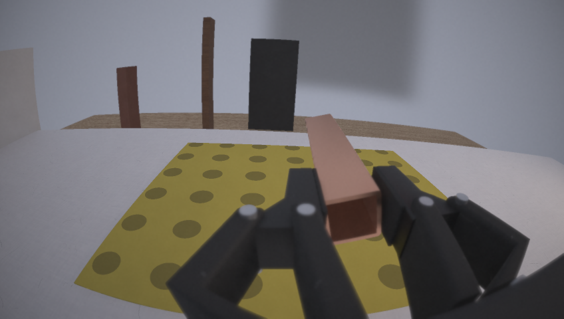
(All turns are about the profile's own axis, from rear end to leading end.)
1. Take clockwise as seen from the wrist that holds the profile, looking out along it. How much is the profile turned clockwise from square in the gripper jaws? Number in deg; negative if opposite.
-11
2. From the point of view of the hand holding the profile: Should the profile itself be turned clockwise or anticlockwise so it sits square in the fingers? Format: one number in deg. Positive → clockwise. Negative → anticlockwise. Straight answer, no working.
11
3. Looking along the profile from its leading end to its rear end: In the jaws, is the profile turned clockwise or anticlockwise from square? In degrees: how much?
11° clockwise
